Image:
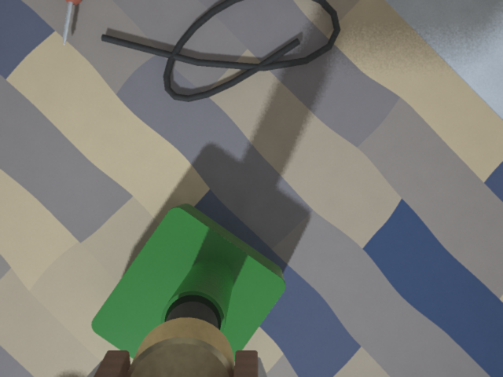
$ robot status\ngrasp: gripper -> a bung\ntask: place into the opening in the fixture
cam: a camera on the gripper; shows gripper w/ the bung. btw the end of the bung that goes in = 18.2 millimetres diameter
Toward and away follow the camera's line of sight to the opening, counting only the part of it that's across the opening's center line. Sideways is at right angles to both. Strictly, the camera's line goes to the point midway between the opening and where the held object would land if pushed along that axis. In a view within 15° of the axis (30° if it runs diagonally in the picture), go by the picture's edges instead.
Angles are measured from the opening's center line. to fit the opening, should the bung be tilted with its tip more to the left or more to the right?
right
